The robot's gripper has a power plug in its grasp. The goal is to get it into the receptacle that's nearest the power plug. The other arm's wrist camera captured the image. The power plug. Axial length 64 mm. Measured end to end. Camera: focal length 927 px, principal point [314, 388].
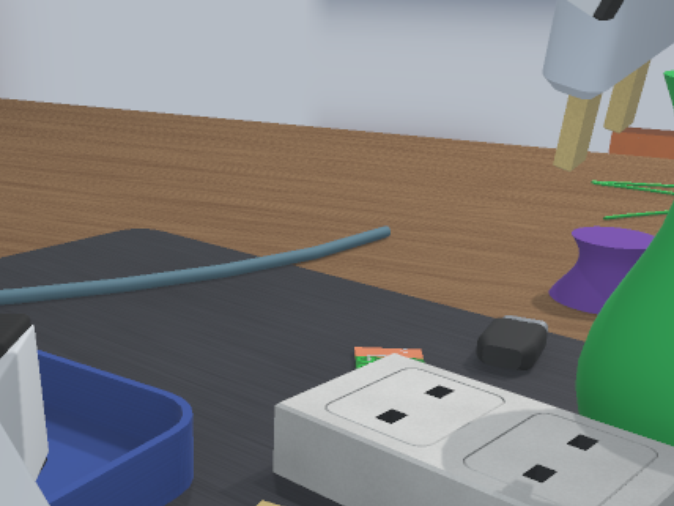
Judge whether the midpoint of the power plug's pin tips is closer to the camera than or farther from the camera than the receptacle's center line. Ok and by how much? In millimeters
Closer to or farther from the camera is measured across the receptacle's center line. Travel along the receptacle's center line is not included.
Farther, 1.5 mm
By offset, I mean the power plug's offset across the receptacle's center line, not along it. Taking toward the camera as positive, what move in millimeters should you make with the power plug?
1.5 mm
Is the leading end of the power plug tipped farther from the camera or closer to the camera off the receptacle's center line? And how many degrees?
Farther, 18°
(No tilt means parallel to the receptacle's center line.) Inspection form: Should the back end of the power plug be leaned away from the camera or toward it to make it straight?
The back end should be leaned 18° away from the camera.
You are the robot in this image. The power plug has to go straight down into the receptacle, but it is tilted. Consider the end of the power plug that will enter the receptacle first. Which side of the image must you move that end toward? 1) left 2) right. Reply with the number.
2
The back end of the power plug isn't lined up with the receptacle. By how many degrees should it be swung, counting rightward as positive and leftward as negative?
-5°
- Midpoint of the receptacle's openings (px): [562, 457]
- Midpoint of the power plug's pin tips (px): [594, 145]
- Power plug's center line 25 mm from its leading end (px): [624, 25]
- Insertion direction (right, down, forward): [-0.04, 0.91, 0.41]
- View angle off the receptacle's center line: 64°
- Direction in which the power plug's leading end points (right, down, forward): [-0.03, 0.73, 0.68]
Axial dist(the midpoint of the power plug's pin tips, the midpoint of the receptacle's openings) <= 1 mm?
No
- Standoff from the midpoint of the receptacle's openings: 72.4 mm
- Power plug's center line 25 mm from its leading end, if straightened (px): [614, 16]
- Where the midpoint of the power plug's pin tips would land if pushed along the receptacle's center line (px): [545, 451]
